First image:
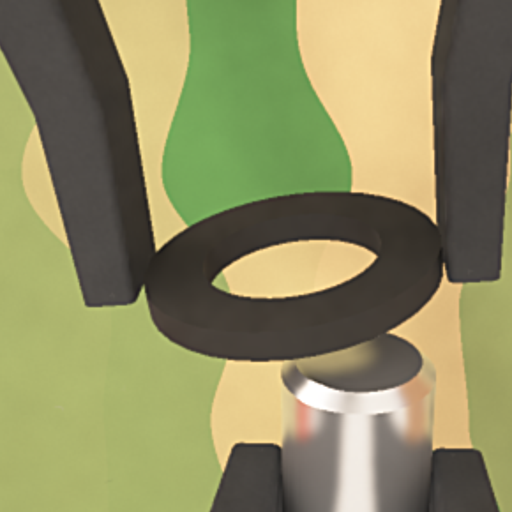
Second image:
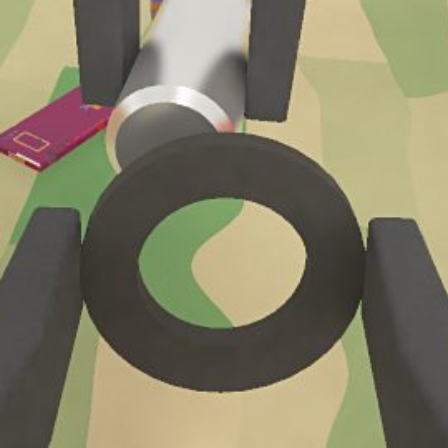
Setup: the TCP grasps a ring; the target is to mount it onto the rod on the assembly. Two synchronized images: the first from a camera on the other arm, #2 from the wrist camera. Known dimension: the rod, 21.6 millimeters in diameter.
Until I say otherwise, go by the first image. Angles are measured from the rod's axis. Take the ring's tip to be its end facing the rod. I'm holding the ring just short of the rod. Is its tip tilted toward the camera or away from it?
Away from the camera.
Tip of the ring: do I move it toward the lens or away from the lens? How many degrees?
Toward the lens, 3.1°
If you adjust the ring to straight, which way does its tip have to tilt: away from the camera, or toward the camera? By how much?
Toward the camera, 3.1 degrees
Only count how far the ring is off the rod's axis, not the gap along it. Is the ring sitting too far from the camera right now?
Yes
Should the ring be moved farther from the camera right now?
No
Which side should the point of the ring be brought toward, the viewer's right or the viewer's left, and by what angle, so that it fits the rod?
The viewer's left, 7.9°
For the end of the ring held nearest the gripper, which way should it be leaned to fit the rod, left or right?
right
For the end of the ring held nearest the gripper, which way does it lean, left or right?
left
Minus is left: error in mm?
-9.1 mm
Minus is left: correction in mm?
9.1 mm
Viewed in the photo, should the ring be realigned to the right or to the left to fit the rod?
Right
